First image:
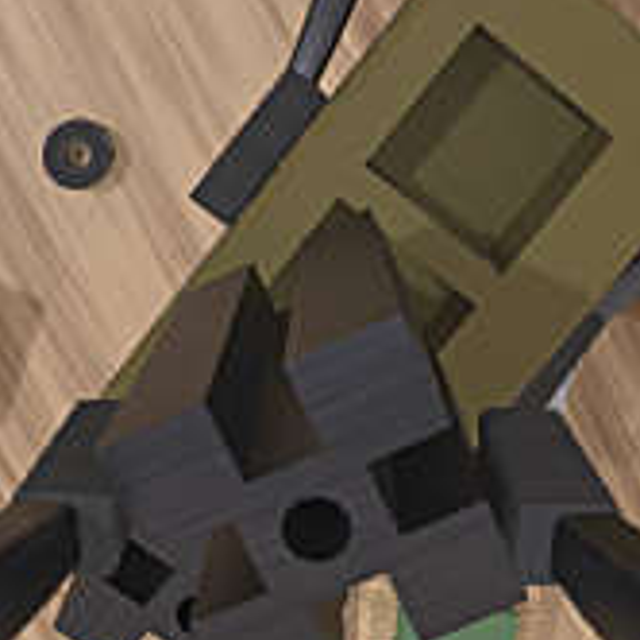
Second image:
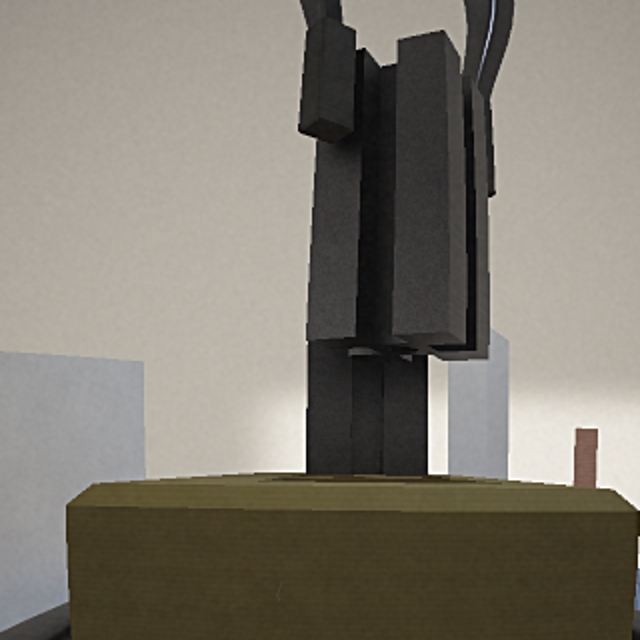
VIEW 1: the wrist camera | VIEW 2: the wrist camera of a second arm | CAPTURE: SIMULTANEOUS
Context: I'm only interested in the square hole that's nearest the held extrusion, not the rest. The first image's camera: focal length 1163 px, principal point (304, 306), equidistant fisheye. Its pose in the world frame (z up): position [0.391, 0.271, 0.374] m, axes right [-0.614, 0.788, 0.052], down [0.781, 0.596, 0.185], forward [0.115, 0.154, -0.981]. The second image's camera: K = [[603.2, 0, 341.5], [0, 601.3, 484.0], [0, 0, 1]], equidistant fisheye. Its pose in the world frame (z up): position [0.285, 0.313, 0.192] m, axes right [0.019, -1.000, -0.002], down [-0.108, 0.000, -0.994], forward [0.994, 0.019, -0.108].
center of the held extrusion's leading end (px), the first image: (320, 341)
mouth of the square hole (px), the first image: (353, 320)
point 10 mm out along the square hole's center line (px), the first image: (355, 336)
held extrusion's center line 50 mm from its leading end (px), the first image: (317, 455)
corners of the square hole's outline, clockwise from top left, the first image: (338, 196), (477, 306), (366, 438), (228, 335)
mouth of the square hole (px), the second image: (369, 476)
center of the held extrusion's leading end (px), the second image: (403, 349)
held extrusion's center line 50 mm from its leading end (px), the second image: (406, 143)
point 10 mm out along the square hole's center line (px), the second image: (369, 428)
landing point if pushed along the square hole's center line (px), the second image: (402, 476)
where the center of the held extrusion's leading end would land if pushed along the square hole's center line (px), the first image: (319, 298)
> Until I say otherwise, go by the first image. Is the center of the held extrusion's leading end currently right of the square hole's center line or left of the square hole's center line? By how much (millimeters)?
left, 5.9 mm
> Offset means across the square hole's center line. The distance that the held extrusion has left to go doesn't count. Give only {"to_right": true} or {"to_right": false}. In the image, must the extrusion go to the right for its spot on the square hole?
{"to_right": true}
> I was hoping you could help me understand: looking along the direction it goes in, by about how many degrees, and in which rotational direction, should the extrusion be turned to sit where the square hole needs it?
27° counterclockwise
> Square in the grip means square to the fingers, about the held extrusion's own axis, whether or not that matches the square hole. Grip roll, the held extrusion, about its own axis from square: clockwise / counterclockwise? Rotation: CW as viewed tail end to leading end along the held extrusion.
counterclockwise
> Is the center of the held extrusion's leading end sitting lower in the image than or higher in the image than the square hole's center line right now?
higher
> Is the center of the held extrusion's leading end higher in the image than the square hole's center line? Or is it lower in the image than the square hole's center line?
higher
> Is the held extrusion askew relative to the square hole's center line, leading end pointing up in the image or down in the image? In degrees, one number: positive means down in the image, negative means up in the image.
2
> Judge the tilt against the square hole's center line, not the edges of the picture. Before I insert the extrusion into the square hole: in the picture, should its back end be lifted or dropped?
Dropped
